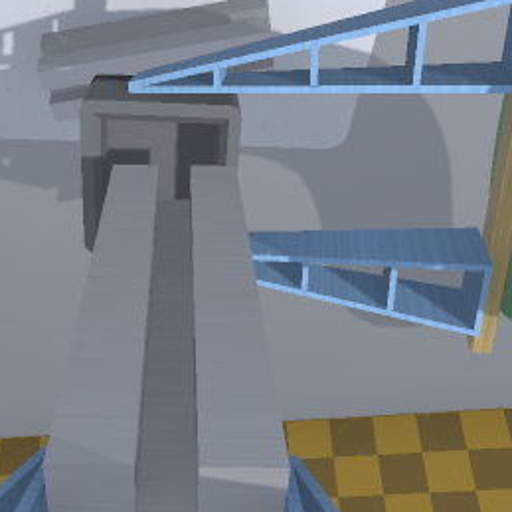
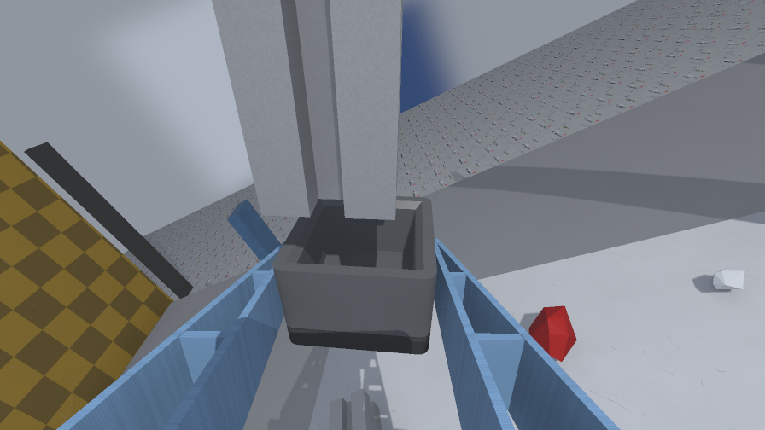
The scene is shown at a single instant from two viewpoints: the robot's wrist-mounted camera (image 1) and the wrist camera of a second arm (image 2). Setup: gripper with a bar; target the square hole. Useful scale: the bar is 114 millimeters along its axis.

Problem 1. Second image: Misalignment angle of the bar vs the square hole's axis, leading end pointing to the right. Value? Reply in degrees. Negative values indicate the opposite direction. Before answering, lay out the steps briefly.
Leading end at (339, 187)
30 mm back along its center line: (329, 59)
If it were straight, that would be at (328, 59)
The difference has a component of 1.0 px to the right
At about 4.77 px/mm, that's 1.0 / 4.77 = 0.2 mm
Its tail end leans asin(0.2 / 30) = 0° that way
=> 0
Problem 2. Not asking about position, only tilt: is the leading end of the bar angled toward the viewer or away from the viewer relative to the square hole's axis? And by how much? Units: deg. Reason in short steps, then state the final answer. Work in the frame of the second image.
If it were straight, the bar would be seen about 64° from end-on
It's seen about 64° from end-on
Its tail end leans 64 - 64 = 0°
=> 0°
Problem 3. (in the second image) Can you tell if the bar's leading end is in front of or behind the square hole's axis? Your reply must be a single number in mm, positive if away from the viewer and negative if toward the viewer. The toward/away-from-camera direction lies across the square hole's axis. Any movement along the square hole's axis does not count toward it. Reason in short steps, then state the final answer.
The second image: leading end at (339, 187), square hole at (362, 227)
The first image: leading end at (174, 224), square hole at (159, 183)
Let g be the gap along the axis, d the offset away from the second image's camera, and s the offset to the right in the second image
s ≈ -5.8 mm
In the second image it looks 10.9 mm out along the axis: 0.84 g + 0.55 d + 0.02 s = 10.9
In the first image it looks 4.8 mm across the axis (right is positive): -0.96 d - 0.27 s = 4.8
Solving: g = 15.3 mm, d = -3.4 mm
=> -3.4
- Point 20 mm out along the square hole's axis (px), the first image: (156, 211)
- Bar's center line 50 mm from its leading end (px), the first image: (171, 319)
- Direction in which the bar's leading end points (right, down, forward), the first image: [0.00, -0.58, 0.81]
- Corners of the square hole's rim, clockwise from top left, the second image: (323, 200), (415, 204), (415, 264), (295, 258)
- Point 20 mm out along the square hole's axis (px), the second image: (359, 164)
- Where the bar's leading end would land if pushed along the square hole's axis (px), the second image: (343, 235)
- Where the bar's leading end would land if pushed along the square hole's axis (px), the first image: (175, 202)
